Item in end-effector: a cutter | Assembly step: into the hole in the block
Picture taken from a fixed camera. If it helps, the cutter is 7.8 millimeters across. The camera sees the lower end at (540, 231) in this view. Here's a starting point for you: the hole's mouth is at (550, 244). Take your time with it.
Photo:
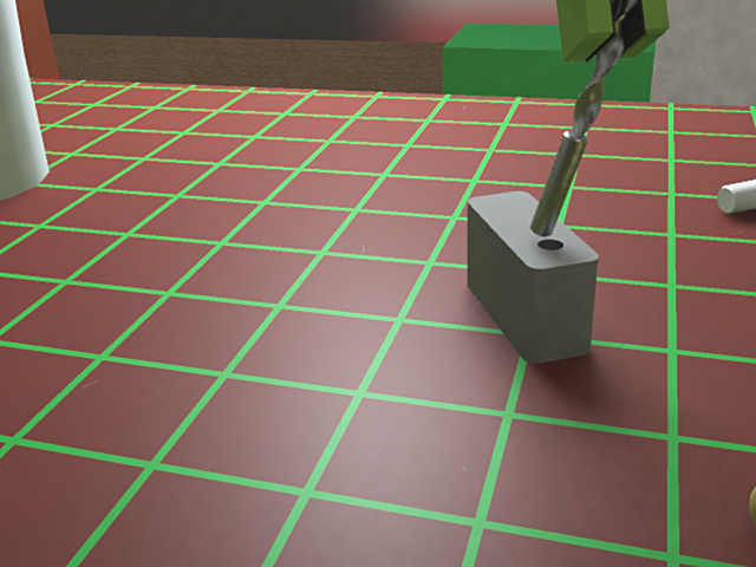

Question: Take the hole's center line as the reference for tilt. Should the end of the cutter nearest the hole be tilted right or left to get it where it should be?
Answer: right
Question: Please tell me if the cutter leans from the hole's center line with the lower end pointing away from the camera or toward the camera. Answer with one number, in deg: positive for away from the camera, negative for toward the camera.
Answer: 1.5
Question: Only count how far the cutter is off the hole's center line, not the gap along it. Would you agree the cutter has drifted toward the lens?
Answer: No
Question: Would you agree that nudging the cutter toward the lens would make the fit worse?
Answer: No
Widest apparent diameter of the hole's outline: 26 px
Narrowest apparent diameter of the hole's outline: 11 px
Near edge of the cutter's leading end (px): (540, 236)
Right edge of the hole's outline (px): (563, 245)
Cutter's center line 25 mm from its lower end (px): (565, 165)
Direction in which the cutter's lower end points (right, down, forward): [-0.22, 0.82, 0.52]
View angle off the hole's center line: 64.8 deg
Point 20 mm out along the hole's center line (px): (553, 188)
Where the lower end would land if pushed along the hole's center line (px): (539, 240)
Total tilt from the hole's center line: 16.0 deg
